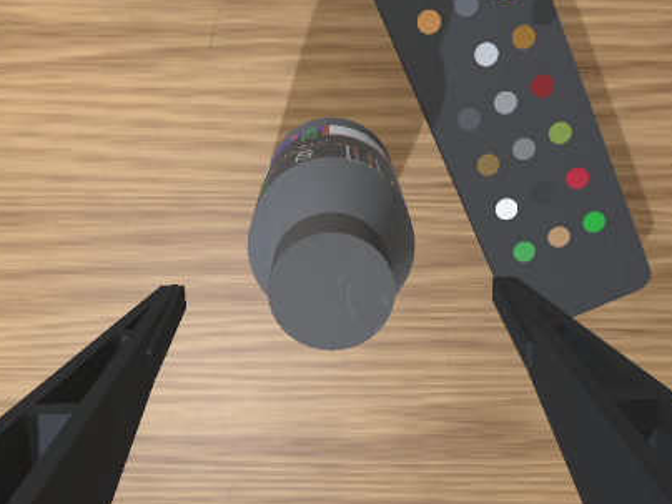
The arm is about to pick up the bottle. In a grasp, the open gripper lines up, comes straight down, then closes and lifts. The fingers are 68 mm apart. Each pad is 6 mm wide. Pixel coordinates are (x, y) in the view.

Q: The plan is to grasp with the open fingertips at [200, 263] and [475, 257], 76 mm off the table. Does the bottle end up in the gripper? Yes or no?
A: Yes
